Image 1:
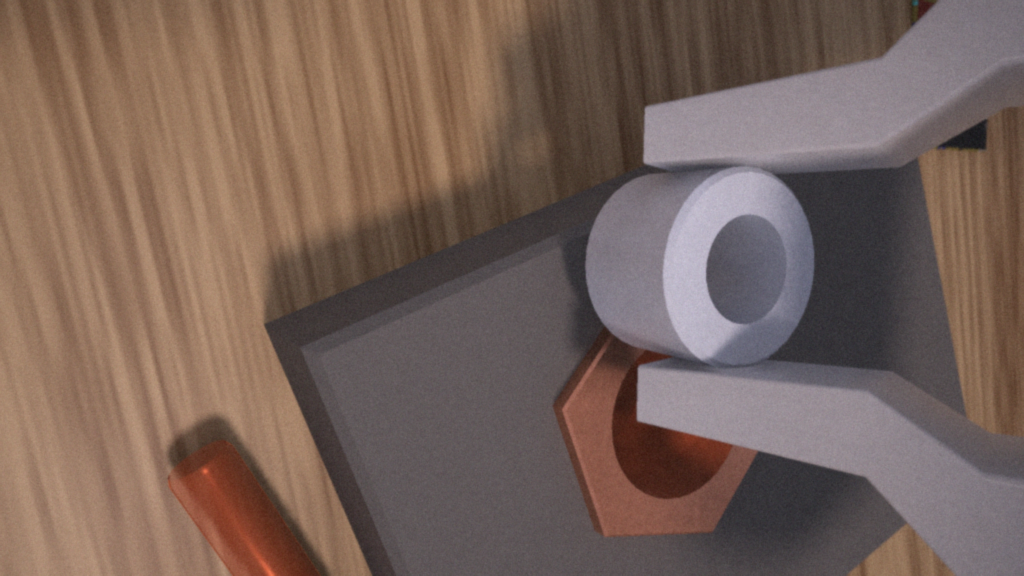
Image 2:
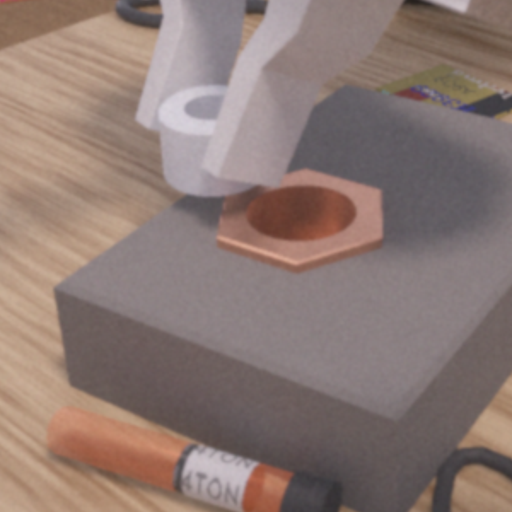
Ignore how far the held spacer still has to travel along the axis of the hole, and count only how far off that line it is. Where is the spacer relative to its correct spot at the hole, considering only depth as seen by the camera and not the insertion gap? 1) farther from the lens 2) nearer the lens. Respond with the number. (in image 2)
1

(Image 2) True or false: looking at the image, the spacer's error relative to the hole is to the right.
False

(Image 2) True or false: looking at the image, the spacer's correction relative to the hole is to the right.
True

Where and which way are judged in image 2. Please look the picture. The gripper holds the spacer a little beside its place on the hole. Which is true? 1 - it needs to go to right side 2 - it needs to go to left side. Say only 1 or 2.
1
